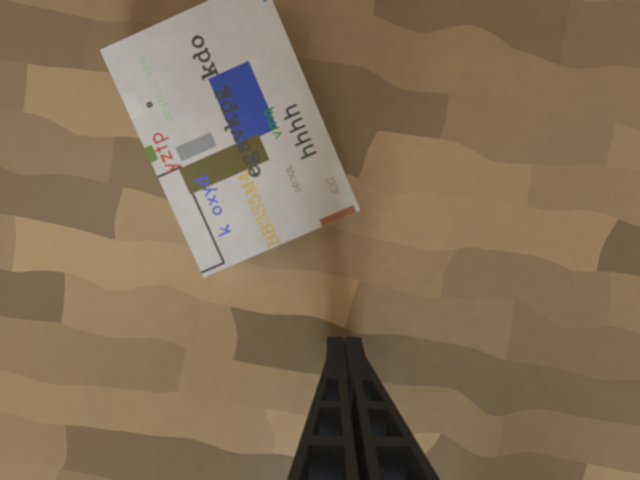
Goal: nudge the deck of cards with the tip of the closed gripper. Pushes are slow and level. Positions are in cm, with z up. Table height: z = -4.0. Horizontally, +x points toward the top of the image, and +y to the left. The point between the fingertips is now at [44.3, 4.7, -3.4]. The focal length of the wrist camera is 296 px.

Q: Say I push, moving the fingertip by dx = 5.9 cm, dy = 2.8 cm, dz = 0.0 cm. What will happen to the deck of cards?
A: It slides along with almost no turn.

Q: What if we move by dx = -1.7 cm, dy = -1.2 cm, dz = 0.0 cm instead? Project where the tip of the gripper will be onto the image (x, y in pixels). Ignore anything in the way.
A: [372, 397]
